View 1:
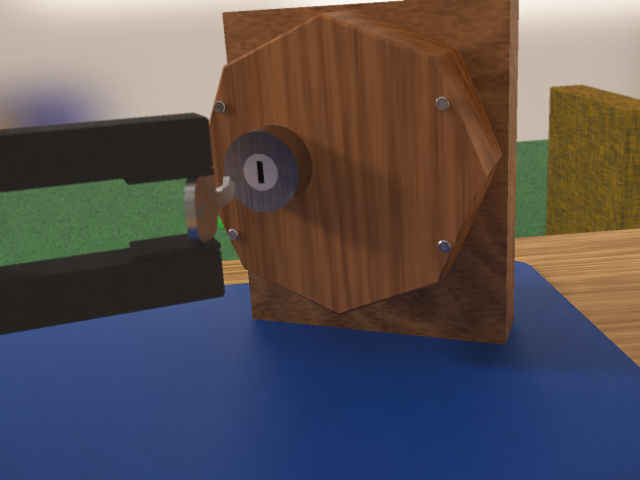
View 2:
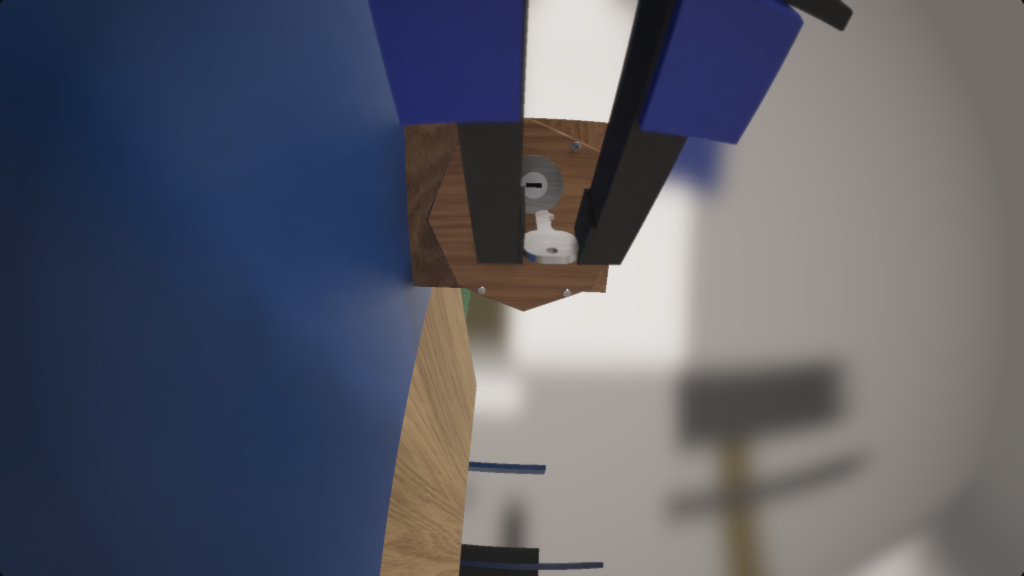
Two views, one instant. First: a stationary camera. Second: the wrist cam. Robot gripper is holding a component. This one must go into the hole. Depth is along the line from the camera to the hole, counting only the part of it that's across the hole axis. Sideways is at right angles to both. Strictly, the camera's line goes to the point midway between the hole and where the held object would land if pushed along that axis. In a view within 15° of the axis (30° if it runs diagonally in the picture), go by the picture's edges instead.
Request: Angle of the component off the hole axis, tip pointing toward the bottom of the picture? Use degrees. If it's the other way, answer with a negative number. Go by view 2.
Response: -12

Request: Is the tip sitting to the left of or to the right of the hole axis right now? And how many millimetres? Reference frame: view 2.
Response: 3.8 mm right

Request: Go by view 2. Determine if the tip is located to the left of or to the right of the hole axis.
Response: Right

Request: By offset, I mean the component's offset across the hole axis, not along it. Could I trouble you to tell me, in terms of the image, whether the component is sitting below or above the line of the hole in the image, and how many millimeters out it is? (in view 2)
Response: Below, 6.9 mm

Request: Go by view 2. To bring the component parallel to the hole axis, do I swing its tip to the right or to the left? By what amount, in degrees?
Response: 2° right
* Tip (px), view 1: (231, 185)
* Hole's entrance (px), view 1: (260, 172)
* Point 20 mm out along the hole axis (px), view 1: (235, 185)
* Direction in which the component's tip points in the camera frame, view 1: [0.17, -0.27, 0.95]
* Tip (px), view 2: (544, 212)
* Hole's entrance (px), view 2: (533, 185)
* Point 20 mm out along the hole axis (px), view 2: (534, 190)
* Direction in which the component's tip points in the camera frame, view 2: [0.00, -0.57, 0.82]
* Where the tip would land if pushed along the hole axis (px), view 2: (541, 198)
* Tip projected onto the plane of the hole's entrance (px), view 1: (276, 162)
